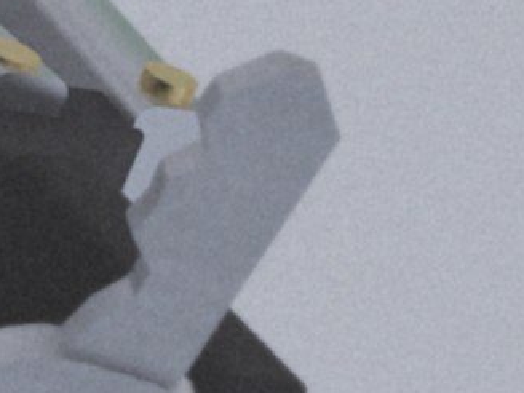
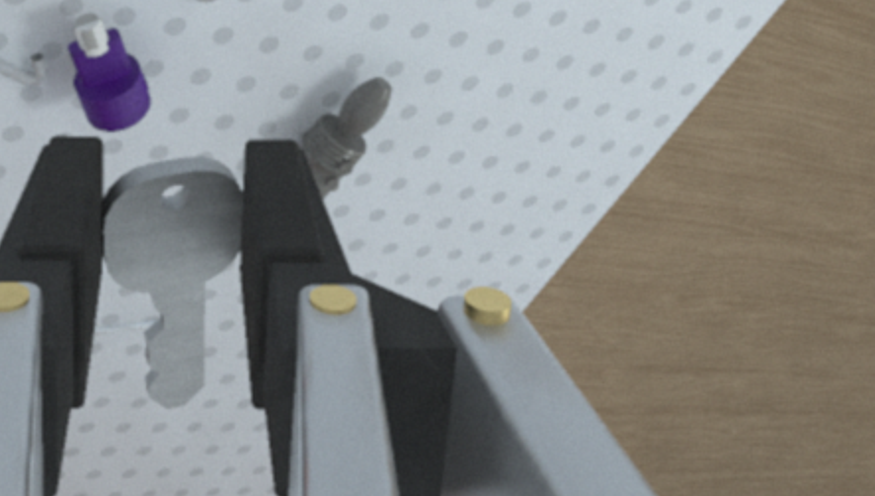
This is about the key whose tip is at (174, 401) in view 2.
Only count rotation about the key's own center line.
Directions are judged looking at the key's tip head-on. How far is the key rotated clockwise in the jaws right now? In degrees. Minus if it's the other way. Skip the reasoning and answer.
16
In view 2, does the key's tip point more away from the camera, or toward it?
Away
